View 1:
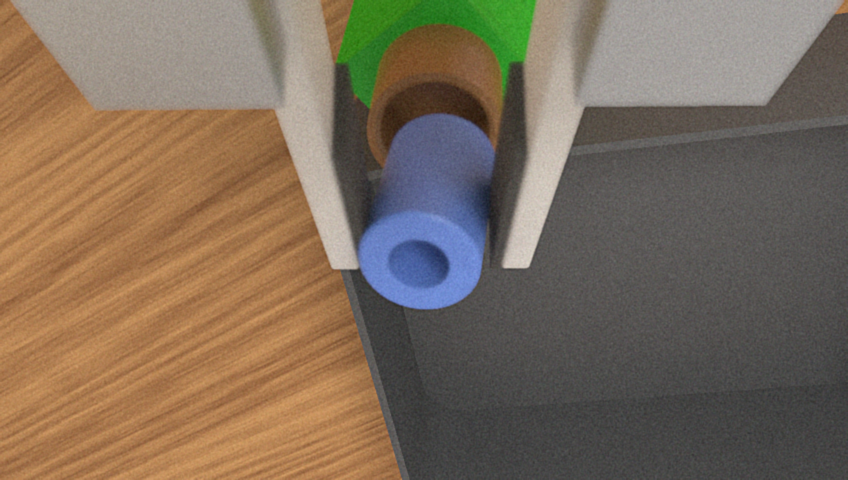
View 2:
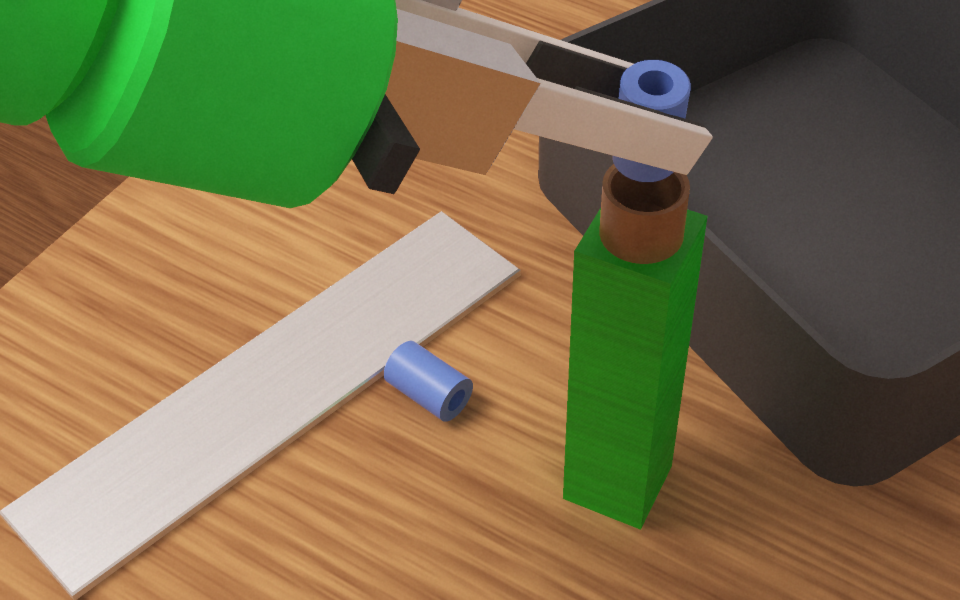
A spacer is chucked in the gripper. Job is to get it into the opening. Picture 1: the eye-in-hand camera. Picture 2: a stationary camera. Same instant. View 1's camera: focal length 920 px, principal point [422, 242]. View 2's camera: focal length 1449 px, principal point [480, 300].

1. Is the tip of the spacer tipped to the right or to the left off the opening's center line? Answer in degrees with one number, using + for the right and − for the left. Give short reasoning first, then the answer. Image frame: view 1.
Tip at [442, 161]
20 mm back along its center line: [423, 245]
If it were straight, that would be at [435, 247]
The difference has a component of 12.8 px to the left
At about 7.92 px/mm, that's 12.8 / 7.92 = 1.6 mm
Its tail end leans asin(1.6 / 20) = 5° that way, so its tip points to the right
Answer: 5
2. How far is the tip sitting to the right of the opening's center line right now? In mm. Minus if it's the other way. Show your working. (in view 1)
Tip at [442, 161], opening at [434, 133]
Gap along the axis ≈ 7.5 mm
Pushed straight in, it lands at [444, 133]
Its miss has a component of 9.9 px to the right
Scale that way ≈ 6.67 px/mm
Offset = 9.9 / 6.67 = 1.5 mm
Answer: 1.5
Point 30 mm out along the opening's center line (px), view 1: [422, 259]
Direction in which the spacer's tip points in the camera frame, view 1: [0.14, -0.60, 0.79]
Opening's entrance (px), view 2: [646, 184]
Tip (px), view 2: [645, 157]
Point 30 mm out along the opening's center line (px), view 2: [655, 86]
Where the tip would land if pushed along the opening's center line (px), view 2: [643, 180]
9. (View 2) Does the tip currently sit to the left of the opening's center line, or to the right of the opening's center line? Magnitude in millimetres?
Left, 0.8 mm
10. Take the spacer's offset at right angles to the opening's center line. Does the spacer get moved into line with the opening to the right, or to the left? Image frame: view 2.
right
